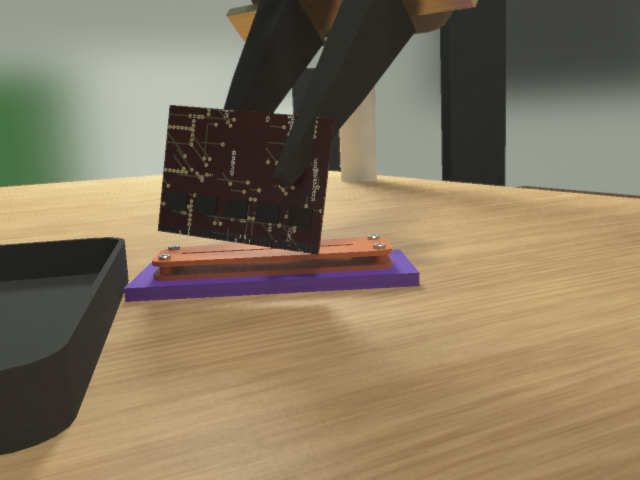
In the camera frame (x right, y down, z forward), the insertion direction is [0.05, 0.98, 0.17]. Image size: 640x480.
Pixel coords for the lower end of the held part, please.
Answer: (235, 242)
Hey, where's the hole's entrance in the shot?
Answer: (267, 248)
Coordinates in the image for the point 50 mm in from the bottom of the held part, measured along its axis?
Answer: (247, 121)
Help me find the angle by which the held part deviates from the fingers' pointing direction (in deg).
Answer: 34.3°
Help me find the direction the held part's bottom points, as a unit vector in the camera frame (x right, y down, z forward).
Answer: [-0.11, 0.99, 0.08]
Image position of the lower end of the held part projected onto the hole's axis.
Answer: (267, 236)
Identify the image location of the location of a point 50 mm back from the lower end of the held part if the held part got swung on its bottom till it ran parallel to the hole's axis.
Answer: (226, 119)
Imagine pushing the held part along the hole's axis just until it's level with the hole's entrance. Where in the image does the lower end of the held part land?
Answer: (236, 255)
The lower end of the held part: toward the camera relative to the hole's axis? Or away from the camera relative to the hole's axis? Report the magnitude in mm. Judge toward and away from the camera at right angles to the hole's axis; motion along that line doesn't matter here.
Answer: Hard to tell from this view: probably between 12.0 mm toward and 2.0 mm toward. A closer look or another angle would help.
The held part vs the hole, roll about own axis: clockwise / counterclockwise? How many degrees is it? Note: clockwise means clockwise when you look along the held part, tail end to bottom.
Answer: clockwise, 20.5°
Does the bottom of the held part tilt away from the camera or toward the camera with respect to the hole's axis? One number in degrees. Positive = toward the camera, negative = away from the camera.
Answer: +4.3
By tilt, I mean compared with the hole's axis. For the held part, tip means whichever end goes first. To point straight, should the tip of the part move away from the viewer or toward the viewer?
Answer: away
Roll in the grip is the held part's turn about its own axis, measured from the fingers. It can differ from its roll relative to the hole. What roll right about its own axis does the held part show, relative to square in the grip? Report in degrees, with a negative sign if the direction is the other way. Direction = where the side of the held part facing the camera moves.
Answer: +18.5
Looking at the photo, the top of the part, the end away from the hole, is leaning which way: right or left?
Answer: right
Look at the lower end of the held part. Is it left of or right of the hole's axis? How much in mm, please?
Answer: left, 13.5 mm
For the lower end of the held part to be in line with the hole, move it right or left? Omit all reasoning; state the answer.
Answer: right
